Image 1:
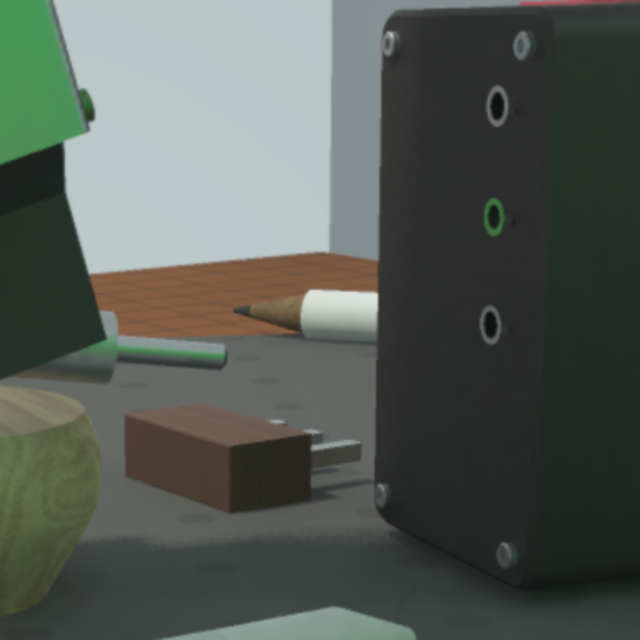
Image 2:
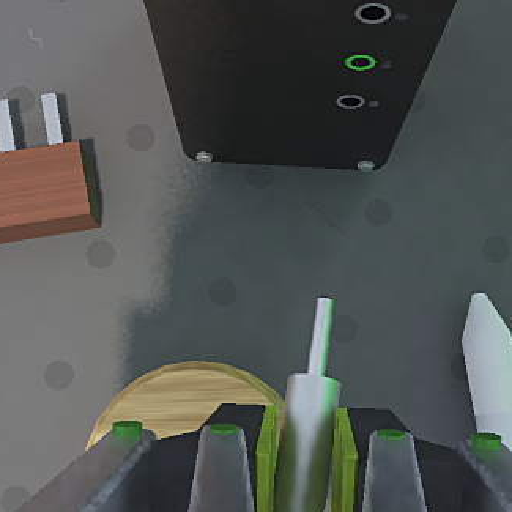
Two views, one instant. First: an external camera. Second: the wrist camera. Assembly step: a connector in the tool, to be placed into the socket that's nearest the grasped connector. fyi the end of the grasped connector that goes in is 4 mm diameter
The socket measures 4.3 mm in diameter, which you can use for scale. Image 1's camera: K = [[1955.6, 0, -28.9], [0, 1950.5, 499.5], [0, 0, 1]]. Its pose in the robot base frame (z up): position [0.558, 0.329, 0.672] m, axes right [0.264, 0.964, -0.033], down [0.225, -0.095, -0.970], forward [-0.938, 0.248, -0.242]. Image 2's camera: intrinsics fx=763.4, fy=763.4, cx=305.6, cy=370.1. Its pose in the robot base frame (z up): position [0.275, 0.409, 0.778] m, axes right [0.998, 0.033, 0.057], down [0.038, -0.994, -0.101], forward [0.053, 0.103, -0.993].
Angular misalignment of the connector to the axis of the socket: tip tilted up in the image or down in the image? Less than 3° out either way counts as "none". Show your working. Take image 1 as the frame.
Tip at (224, 357)
20 mm back along its center line: (95, 347)
If it were straight, that would be at (98, 368)
The difference has a component of 21.0 px up in the image
At about 6.74 px/mm, that's 21.0 / 6.74 = 3.1 mm
Its rear end leans asin(3.1 / 20) = 9° that way, so its tip points down in the image
=> Down
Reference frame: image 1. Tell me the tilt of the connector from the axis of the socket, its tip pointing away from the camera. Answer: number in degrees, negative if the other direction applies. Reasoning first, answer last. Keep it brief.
If it were straight, the connector would be seen about 68° from end-on
It's seen about 73° from end-on
Its rear end leans 73 - 68 = 5° farther from the camera, so its tip points closer to the camera
=> -5
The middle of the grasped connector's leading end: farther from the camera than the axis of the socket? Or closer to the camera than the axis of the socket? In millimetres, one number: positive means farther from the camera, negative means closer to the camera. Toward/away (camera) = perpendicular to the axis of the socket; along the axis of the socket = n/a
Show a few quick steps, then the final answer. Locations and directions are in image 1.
Image 1: tip at (224, 357), socket at (490, 325)
Image 2: tip at (325, 298), socket at (350, 101)
Let g be the gap along the axis, d the offset away from image 1's camera, and s the offset downward in image 1
s ≈ 1.7 mm
In image 1 it looks 38.9 mm out along the axis: 0.87 g + 0.49 d = 38.9
In image 2 it looks -4.1 mm across the axis (right is positive): -1.0 d + 0.08 s = -4.1
Solving: g = 42.3 mm, d = 4.2 mm
=> +4.2
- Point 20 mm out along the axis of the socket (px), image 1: (371, 334)
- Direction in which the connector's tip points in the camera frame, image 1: [0.98, 0.06, 0.18]
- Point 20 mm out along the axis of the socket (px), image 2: (347, 192)
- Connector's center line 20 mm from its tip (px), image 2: (313, 390)
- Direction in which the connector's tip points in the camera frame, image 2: [0.13, -0.96, 0.24]
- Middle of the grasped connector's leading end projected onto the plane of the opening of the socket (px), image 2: (331, 105)
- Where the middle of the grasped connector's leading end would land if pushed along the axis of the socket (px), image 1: (477, 336)
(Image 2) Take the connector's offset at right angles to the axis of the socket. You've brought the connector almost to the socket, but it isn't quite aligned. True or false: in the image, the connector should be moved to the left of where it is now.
False
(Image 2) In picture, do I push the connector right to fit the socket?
Yes
